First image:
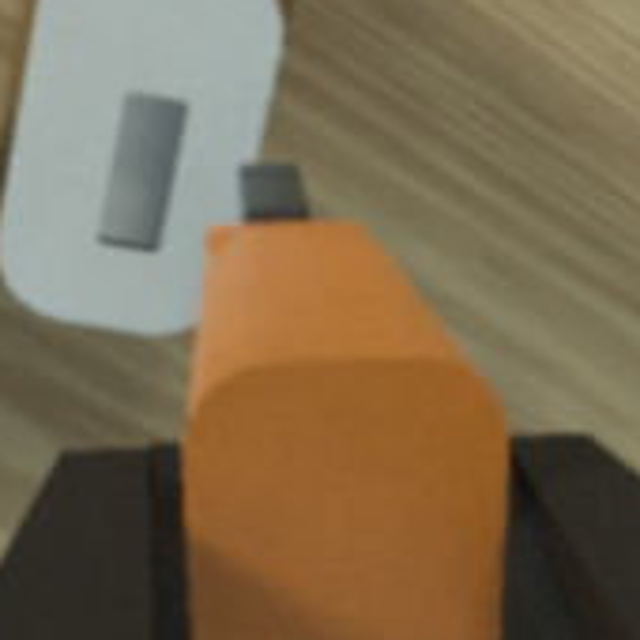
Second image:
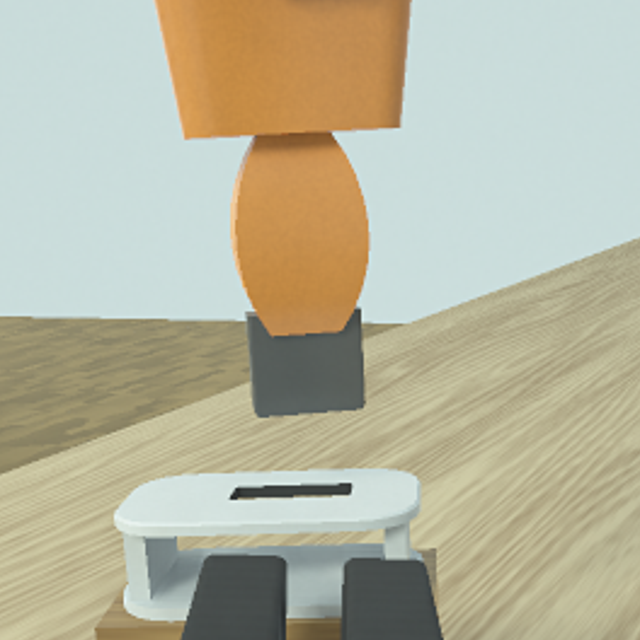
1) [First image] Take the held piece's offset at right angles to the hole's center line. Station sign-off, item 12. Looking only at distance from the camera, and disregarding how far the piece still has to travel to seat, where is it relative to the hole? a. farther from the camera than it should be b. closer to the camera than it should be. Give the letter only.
a

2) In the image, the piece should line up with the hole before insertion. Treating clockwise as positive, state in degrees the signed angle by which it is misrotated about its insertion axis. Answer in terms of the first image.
-12°

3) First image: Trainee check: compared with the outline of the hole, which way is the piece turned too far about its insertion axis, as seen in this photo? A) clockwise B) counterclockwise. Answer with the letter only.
B

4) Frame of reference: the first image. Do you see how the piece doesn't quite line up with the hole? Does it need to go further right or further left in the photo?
It needs to go further left.
